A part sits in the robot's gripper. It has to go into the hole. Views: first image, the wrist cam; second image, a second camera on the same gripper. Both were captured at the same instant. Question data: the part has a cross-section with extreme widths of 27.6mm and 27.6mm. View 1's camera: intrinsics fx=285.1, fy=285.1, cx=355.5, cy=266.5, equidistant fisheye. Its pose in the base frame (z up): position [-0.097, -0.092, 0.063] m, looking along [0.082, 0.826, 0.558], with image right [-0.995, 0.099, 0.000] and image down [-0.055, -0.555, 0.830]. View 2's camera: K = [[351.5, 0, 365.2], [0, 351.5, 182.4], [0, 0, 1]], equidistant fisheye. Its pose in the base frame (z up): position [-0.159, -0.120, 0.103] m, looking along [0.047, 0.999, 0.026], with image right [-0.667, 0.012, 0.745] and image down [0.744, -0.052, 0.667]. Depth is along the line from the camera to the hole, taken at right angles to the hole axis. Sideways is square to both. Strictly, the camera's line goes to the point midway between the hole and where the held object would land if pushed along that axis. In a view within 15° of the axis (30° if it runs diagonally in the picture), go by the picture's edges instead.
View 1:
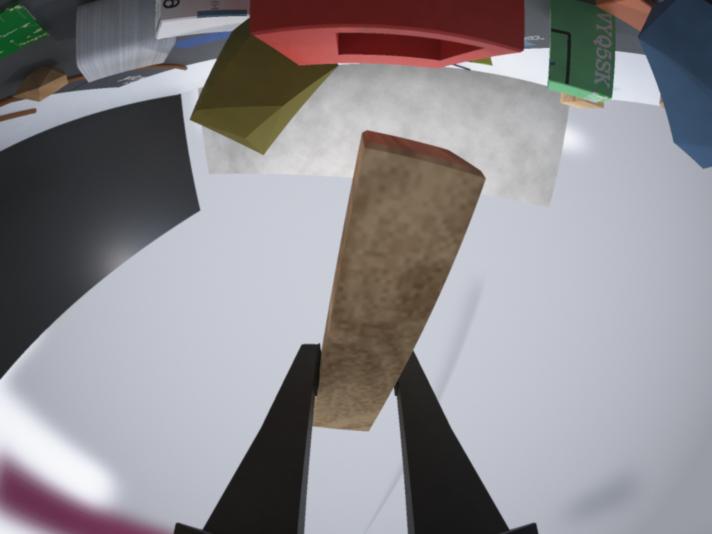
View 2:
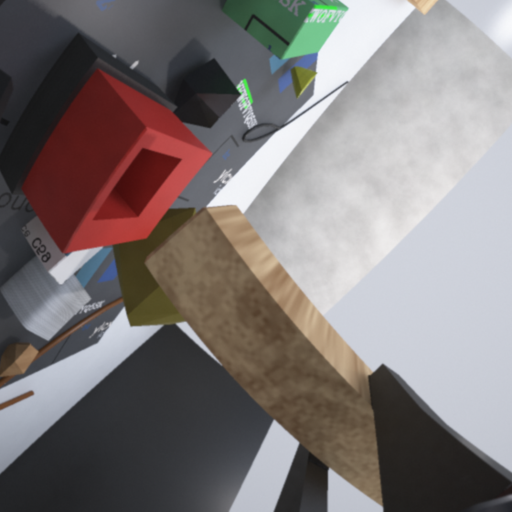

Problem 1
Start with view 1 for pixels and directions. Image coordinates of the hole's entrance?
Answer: [400, 47]
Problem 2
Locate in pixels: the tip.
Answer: [417, 146]
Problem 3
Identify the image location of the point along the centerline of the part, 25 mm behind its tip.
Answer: [394, 232]
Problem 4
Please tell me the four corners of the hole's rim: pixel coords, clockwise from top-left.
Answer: [335, 32], [485, 48], [440, 60], [338, 54]
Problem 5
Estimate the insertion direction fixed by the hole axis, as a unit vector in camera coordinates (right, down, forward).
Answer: [0.00, -0.83, -0.56]
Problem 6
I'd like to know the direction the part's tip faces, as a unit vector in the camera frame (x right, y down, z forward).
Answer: [0.19, -0.82, -0.54]
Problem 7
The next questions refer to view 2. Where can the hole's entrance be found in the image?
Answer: [139, 187]
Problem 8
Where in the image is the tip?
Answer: [190, 229]
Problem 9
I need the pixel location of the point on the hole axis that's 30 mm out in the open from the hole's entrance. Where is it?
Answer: [195, 247]
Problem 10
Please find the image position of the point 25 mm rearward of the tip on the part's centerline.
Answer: [236, 292]
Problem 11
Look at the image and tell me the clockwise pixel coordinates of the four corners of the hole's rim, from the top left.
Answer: [142, 147], [182, 159], [138, 217], [92, 220]
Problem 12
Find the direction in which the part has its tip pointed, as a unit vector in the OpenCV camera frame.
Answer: [-0.61, -0.79, -0.01]
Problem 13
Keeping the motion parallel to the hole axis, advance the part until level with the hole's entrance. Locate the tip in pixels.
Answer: [142, 176]
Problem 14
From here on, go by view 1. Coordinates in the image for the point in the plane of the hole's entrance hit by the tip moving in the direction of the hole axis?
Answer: [422, 47]
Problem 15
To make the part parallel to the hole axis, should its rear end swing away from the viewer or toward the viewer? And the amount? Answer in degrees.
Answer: 2° away
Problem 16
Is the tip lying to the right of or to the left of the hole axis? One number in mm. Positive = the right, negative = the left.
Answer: 5.2
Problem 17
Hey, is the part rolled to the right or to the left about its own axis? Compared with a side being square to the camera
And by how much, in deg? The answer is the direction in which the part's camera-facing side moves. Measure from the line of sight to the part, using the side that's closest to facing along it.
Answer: 14° right
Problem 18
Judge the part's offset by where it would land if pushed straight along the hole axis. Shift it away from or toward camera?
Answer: Away
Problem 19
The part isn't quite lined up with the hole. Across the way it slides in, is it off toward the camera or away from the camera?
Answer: toward
